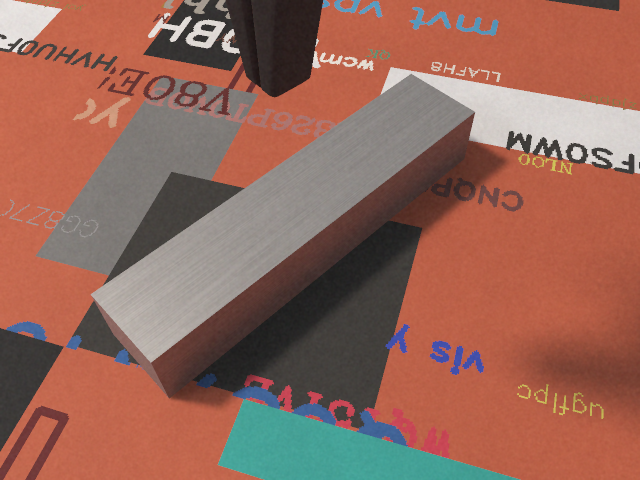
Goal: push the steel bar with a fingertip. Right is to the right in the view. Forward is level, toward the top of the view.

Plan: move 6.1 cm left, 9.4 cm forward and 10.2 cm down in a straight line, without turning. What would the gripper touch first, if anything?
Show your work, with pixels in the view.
Path of the gripper's tip: (278, 80) to (169, 128)
Height above the table: 12.4 cm to 2.2 cm
Nothing is in the way.
Answer: Nothing
